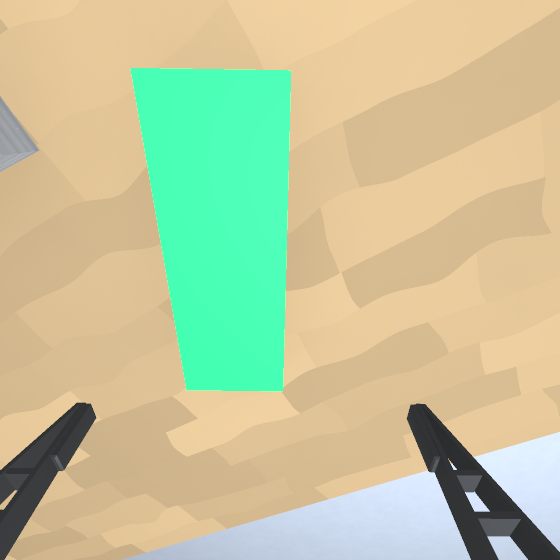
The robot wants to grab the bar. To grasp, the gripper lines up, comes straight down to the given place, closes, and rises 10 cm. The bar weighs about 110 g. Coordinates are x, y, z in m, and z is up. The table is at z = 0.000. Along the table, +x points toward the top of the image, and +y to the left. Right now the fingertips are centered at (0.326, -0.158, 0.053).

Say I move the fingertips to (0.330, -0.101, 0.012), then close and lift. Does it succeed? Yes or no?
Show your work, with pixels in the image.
Open fingertips: (13, 328) and (250, 329)
Their height above the table: 0.012 m
Way in: a finger hits the bar at (251, 334).
Answer: No

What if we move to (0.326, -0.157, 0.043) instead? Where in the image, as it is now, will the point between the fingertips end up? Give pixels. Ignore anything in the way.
(252, 388)

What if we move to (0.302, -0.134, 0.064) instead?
(182, 486)

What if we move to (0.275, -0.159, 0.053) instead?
(259, 496)

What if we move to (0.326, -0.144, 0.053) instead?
(210, 410)

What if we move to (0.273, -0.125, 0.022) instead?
(196, 431)

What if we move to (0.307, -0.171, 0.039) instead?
(289, 414)

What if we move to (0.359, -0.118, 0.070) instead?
(72, 378)
